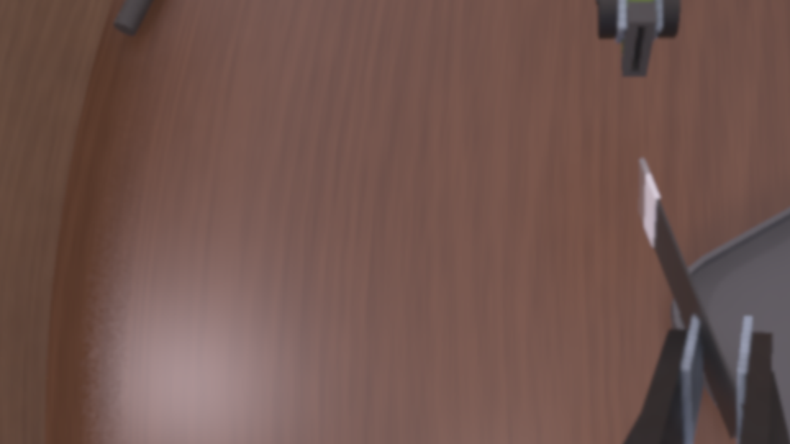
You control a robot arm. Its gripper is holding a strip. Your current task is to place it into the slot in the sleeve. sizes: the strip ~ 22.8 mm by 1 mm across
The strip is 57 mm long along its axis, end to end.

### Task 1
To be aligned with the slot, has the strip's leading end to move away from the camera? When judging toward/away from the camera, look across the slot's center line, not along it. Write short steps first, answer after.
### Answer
Tip at x=641, y=186, slot at x=638, y=51
Gap along the axis ≈ 30.5 mm
Pushed straight in, it lands at x=636, y=60
Its miss has a component of 9.3 px away from the camera
Scale that way ≈ 1.93 px/mm
Offset = 9.3 / 1.93 = 4.8 mm
Answer: No
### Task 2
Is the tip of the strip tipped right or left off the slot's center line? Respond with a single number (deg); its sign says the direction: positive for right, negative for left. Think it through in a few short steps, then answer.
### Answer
Tip at x=641, y=186
50 mm back along its center line: x=726, y=397
If it were straight, that would be at x=655, y=418
The difference has a component of 69.9 px right
At about 4.93 px/mm, that's 69.9 / 4.93 = 14.2 mm
Its back end leans asin(14.2 / 50) = 16° that way, so its tip points left
Answer: -16
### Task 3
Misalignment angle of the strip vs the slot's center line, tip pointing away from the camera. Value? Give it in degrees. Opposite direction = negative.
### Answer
13
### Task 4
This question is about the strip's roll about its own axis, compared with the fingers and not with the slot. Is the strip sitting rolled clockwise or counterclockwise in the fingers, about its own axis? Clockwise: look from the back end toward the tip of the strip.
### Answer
Clockwise
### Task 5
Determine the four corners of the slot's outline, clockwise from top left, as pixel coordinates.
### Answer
x=638, y=26, x=645, y=26, x=638, y=73, x=631, y=73
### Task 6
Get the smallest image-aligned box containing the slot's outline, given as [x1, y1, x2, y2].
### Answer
[631, 26, 645, 73]
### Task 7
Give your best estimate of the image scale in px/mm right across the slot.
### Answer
4.5
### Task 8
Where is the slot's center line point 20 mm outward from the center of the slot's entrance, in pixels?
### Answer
x=641, y=133
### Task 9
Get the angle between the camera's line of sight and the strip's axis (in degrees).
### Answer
62
